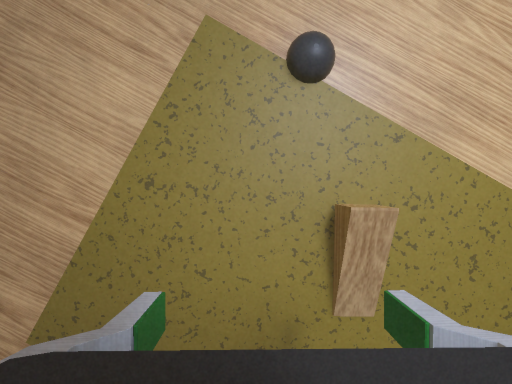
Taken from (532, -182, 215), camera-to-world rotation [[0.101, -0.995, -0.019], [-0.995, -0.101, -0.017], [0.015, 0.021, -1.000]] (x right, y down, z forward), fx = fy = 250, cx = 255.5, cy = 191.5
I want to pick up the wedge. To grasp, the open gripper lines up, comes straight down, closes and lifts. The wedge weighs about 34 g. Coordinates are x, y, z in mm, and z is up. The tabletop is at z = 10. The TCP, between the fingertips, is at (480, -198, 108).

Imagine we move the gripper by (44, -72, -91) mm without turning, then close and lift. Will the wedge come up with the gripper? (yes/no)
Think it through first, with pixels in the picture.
Open fingertips: (301, 207) and (419, 207)
Their height above the table: 7 mm
Way in: clear.
The fingers overlap it by 26 mm from their tips.
Width at the pads: 33 mm
Once gripped, the pads press on it head-on.
Weight: about 34 g
Center of mass: (360, 247), 31 mm horizontally from the middle of where it's gripped
The pads can hold that.
Answer: yes

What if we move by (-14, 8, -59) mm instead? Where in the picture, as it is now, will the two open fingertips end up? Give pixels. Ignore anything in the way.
(181, 286) and (323, 286)

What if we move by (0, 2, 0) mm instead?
(161, 309) and (379, 308)

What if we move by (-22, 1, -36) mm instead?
(182, 317) and (345, 316)

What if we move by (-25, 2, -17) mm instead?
(169, 343) and (357, 341)

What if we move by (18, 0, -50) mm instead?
(195, 242) and (345, 241)

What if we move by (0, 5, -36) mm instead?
(179, 278) and (342, 277)
